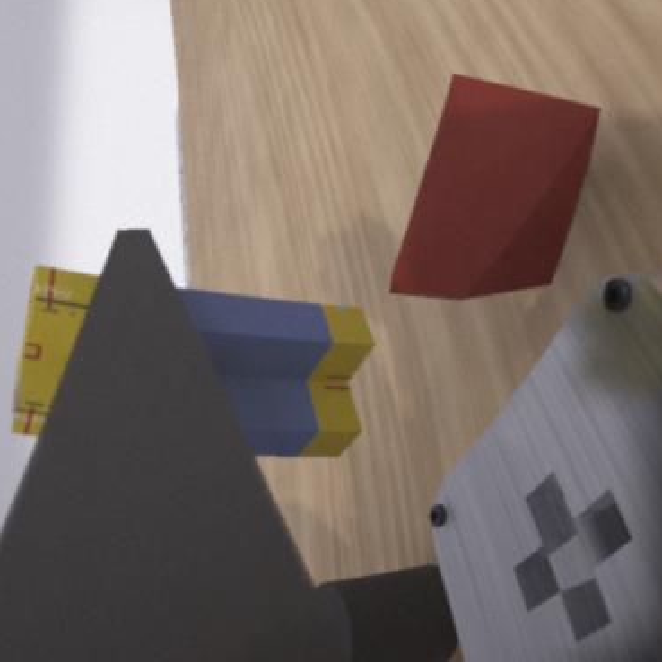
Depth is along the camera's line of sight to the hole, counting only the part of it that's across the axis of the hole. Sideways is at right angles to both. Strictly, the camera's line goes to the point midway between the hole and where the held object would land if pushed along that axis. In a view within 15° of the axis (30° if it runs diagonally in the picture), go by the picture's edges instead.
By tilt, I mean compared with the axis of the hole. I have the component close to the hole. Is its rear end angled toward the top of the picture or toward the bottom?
Top

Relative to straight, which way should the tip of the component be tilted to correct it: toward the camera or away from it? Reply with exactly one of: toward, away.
toward

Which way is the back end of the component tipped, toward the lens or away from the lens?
Toward the lens

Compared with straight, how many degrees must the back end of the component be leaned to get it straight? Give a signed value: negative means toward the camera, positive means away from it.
+8°

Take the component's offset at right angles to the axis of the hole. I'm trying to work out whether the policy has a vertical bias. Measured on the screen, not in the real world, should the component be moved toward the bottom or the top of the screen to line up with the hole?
Bottom

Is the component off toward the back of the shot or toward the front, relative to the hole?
Toward the back

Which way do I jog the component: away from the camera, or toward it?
toward

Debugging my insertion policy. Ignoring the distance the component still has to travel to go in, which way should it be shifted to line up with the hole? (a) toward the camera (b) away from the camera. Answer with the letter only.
a
